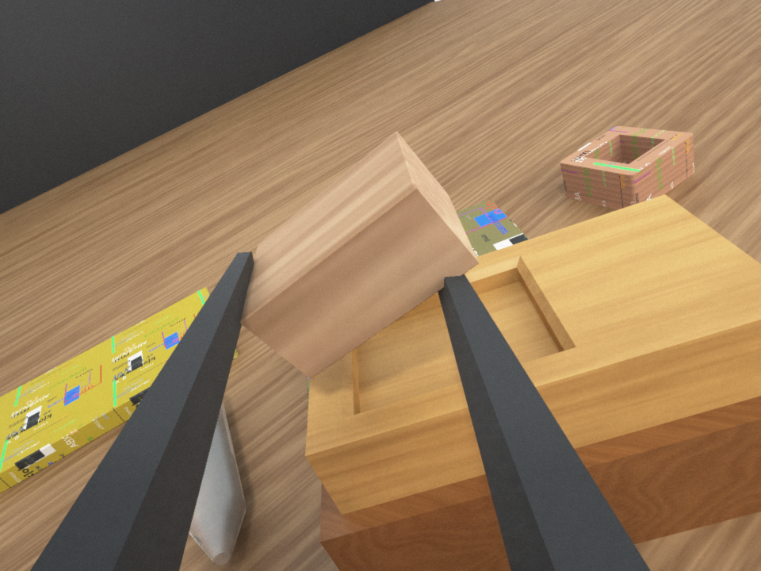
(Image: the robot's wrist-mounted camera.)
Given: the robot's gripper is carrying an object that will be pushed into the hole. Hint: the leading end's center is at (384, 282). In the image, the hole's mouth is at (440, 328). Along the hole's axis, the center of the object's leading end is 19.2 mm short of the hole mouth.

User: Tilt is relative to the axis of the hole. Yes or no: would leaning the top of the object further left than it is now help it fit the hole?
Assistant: no

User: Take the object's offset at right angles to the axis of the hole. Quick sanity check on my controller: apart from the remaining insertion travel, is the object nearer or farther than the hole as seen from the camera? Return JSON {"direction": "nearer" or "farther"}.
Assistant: {"direction": "nearer"}

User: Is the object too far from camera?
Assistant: No

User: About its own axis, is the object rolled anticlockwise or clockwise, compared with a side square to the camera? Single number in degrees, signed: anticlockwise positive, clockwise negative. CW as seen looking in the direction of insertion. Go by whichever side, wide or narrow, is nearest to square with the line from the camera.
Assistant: -19
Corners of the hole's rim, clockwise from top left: (347, 316), (514, 261), (563, 344), (350, 409)
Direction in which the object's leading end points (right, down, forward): [0.63, 0.62, 0.47]
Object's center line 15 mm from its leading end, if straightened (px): (360, 224)
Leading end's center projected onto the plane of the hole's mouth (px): (410, 346)
